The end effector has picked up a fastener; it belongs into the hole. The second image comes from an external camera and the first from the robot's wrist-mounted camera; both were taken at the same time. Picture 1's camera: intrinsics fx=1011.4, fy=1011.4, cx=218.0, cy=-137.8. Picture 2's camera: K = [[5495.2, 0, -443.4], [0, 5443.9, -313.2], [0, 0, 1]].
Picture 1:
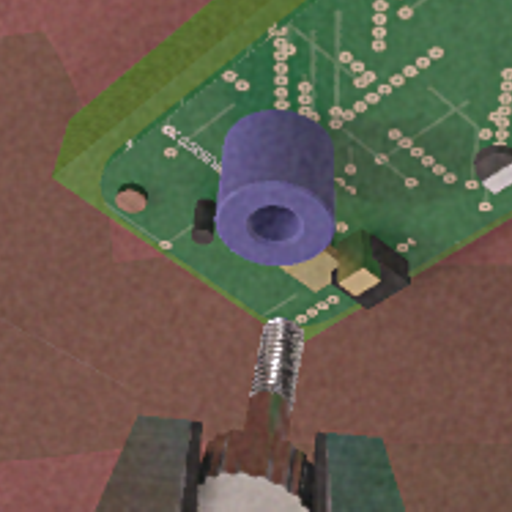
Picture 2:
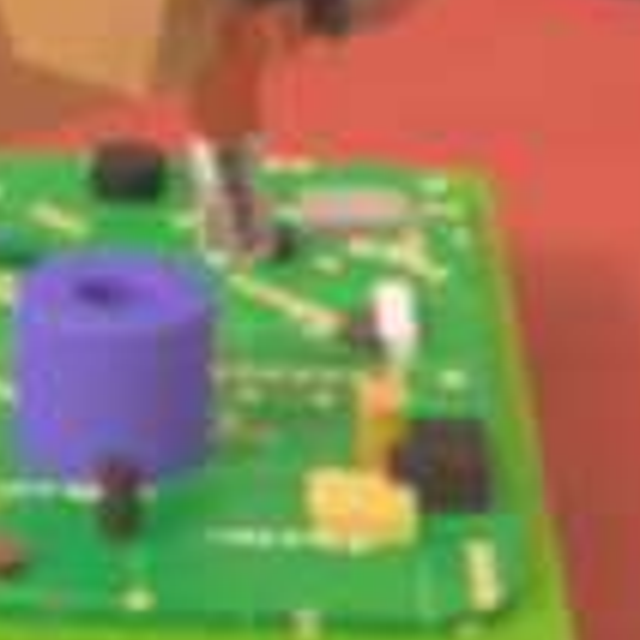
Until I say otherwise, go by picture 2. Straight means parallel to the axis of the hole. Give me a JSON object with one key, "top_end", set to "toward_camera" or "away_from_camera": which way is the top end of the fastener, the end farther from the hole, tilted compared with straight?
{"top_end": "toward_camera"}

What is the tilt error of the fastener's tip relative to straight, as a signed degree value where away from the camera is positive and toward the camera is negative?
+4.6°

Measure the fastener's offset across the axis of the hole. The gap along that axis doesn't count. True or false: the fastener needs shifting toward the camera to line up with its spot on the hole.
False

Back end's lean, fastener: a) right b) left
b

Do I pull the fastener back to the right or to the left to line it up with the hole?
left

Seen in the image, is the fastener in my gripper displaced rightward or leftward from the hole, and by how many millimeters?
Rightward, 10.0 mm
